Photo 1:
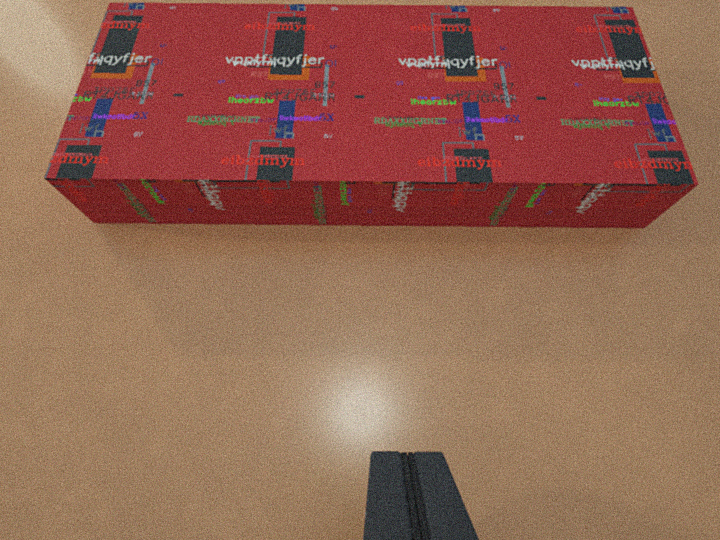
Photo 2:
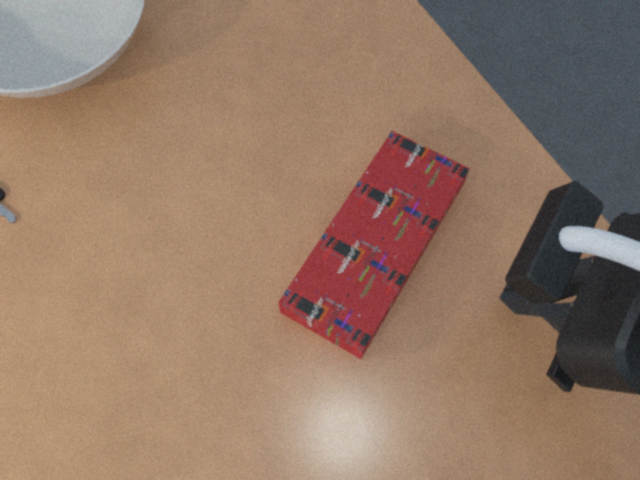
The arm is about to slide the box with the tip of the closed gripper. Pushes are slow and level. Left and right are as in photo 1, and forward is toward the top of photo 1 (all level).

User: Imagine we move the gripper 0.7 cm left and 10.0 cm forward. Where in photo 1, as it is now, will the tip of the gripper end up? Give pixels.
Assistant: (367, 125)

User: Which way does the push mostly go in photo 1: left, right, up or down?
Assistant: up

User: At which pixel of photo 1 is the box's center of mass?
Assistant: (369, 112)

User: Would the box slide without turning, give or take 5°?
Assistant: Yes
